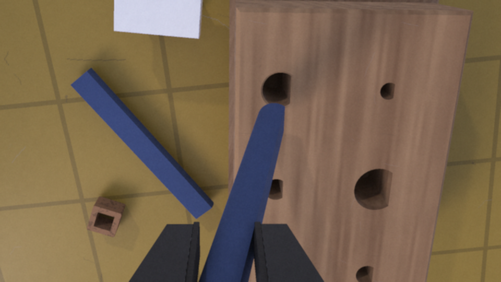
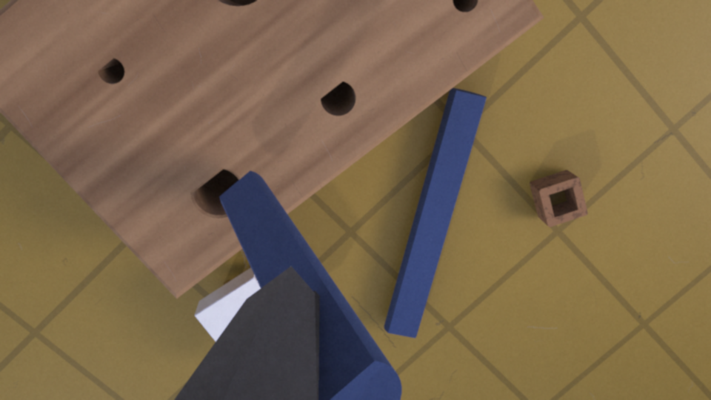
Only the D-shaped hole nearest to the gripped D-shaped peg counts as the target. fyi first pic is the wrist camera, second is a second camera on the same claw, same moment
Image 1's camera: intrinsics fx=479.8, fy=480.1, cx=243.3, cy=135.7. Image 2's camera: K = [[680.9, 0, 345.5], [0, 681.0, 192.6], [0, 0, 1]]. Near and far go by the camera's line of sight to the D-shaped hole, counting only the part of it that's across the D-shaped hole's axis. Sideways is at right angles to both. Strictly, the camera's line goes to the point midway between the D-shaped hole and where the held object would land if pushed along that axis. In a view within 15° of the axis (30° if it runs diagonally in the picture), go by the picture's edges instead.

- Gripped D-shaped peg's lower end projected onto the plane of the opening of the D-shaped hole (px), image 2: (246,182)

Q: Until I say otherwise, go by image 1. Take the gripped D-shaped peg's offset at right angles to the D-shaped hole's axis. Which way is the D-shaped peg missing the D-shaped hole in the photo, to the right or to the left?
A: It's missing it to the left.

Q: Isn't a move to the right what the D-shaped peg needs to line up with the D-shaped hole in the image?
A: Yes
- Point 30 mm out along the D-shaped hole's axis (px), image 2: (203,225)
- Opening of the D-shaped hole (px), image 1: (280,90)
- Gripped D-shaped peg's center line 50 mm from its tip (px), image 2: (287,269)
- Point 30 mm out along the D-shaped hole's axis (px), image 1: (289,111)

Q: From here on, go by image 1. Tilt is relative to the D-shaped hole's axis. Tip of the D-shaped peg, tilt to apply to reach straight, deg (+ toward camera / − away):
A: -5°

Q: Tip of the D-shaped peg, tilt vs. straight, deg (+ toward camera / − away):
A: 5°
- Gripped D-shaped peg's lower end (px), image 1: (274,118)

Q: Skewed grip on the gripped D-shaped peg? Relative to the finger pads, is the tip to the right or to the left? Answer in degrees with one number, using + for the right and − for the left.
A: +12
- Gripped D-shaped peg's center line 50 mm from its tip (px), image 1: (253,192)
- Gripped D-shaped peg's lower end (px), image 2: (243,193)

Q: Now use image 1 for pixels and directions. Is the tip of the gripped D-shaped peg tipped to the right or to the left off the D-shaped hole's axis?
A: Right

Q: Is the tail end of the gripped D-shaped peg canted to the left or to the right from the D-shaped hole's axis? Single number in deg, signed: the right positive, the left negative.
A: -15
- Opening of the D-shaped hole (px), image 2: (217,192)
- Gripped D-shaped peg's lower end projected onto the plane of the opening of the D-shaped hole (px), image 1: (272,110)
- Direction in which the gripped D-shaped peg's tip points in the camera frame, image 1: [0.18, -0.48, 0.86]

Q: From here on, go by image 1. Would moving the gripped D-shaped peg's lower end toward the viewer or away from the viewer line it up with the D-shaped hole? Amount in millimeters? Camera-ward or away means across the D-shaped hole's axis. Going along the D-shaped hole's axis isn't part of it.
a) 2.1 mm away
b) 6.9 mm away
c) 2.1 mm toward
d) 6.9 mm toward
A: d

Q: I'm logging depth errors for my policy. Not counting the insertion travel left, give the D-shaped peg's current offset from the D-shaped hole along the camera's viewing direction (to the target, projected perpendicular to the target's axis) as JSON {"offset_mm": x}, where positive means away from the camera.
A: {"offset_mm": 6.9}
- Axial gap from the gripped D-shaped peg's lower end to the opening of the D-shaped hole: 11.0 mm
